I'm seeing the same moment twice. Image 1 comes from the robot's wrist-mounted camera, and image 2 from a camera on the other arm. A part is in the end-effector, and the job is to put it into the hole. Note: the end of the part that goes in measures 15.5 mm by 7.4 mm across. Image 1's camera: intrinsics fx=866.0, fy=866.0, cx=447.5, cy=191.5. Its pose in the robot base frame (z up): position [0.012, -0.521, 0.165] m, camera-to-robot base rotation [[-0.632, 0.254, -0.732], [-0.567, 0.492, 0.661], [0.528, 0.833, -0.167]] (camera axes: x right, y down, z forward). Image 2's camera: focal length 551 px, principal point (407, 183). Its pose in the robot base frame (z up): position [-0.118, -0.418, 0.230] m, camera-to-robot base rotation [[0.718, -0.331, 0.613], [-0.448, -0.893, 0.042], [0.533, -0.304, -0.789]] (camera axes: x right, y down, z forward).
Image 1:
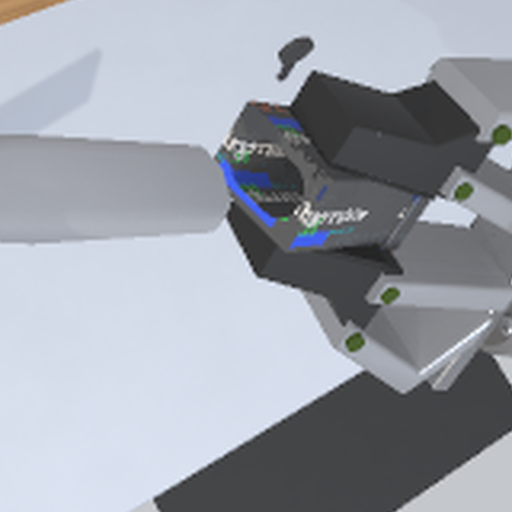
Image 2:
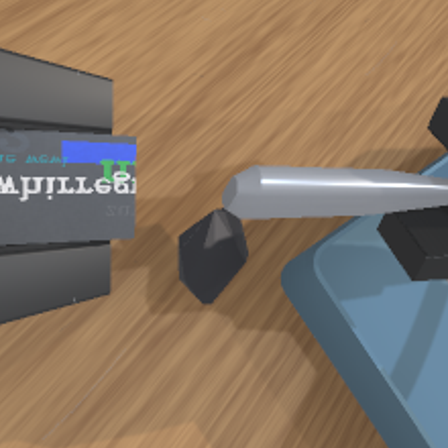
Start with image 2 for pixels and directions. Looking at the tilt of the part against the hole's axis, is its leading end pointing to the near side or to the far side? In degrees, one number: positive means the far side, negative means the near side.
0
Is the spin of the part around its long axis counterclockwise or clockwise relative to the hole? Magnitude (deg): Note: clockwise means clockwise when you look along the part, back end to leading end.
33° clockwise
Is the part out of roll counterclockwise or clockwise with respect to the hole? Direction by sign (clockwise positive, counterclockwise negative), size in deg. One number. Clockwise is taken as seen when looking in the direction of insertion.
33
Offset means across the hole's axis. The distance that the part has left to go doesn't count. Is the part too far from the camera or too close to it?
Too close to the camera, by 6 mm.
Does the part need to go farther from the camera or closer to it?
Farther from the camera, by 6 mm.
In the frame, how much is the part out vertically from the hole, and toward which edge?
1 mm, toward the bottom edge
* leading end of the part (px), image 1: (217, 188)
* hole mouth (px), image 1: (266, 175)
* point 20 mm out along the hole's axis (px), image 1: (195, 174)
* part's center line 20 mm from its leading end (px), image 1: (128, 188)
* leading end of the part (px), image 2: (229, 192)
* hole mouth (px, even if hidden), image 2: (118, 186)
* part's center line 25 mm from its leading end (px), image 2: (331, 192)
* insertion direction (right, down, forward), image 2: [-0.78, -0.01, -0.63]
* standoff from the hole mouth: 20 mm
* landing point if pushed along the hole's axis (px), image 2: (125, 193)
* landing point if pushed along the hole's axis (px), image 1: (287, 188)
